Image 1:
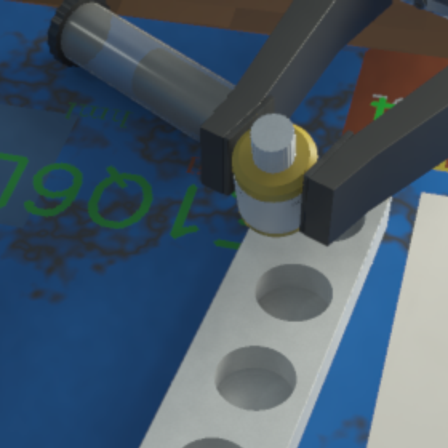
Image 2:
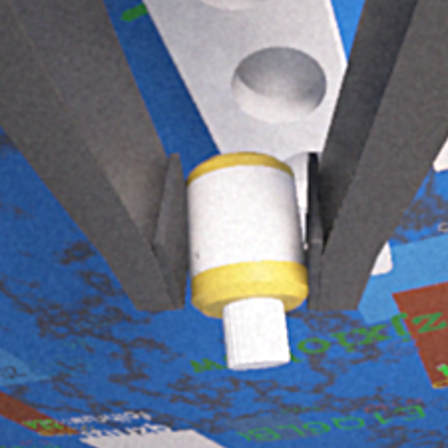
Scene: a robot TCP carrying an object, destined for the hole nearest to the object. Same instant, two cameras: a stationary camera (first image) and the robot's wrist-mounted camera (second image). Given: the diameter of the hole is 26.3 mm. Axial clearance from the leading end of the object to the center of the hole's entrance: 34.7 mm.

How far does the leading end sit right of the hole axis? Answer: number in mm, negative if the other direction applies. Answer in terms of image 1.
-7.0

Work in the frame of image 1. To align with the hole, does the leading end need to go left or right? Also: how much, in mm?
right, 7.0 mm

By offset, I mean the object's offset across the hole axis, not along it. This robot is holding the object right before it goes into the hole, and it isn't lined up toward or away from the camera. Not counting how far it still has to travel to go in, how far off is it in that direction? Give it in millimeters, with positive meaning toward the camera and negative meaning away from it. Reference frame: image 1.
-5.4 mm

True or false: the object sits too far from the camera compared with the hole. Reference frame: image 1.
True

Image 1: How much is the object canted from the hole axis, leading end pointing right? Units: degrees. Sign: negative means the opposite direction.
+3

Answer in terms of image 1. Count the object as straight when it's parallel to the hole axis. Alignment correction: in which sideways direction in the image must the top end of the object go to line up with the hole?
Right

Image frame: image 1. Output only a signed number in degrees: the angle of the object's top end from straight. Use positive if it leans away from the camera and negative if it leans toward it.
-18

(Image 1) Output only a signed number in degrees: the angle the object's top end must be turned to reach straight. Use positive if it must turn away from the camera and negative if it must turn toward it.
18
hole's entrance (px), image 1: (293, 292)
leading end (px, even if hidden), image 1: (277, 204)
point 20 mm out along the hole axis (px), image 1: (296, 250)
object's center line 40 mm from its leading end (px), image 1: (272, 138)
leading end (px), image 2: (239, 174)
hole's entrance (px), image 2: (279, 86)
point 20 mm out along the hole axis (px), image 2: (278, 134)
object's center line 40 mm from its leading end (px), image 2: (256, 350)
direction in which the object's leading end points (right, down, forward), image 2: [-0.12, -0.94, 0.30]
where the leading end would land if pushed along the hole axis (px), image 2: (246, 84)
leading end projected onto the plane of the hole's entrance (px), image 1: (273, 279)
